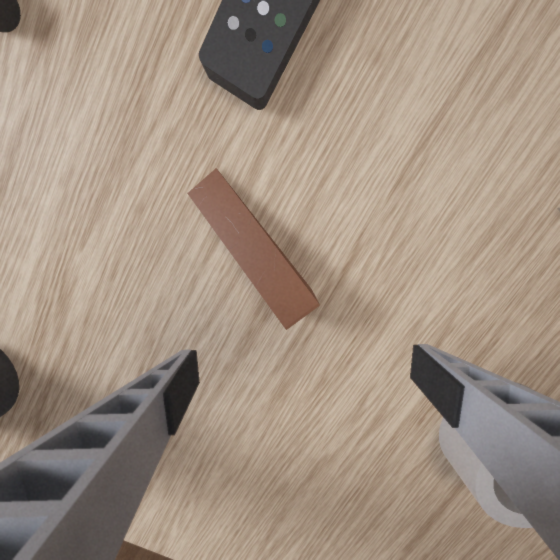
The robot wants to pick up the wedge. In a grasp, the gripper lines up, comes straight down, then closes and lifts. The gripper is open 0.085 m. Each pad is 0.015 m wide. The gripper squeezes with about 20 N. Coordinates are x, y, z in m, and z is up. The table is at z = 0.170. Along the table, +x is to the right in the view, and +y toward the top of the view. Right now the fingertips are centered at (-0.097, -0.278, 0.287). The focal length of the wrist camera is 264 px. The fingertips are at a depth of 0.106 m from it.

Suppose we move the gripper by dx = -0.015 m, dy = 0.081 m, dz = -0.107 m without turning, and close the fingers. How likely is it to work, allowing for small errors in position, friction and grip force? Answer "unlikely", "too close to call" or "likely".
unlikely

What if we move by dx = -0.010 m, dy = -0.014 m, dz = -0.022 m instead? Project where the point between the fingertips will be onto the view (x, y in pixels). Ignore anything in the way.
(278, 366)

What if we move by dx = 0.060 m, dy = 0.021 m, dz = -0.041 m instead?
(410, 286)
